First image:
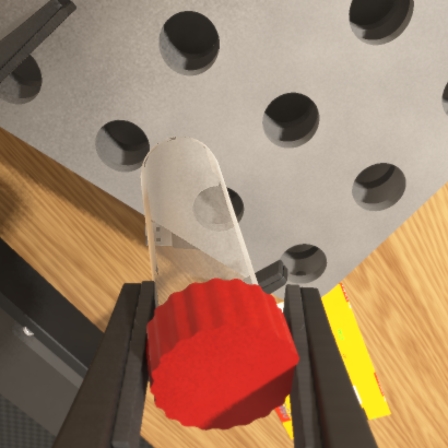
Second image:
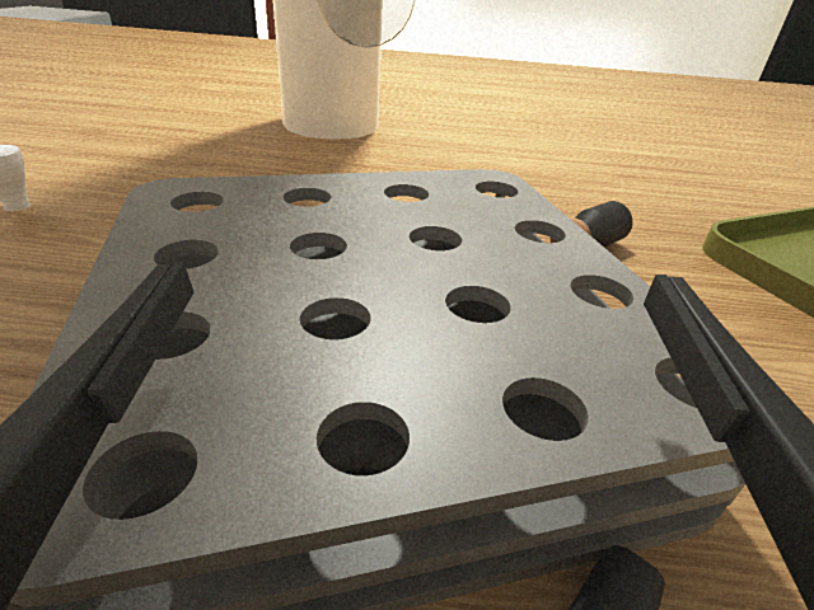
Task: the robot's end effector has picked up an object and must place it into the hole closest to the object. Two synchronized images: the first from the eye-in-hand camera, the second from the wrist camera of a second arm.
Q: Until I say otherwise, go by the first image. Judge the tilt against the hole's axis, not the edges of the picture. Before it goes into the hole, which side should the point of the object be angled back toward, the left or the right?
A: It should be angled back toward the right.
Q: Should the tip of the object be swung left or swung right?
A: It should be swung right.
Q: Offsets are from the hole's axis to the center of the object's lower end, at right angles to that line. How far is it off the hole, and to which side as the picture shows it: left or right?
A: 2.0 mm to the right
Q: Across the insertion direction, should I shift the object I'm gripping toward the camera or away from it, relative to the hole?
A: I should shift it toward the camera.
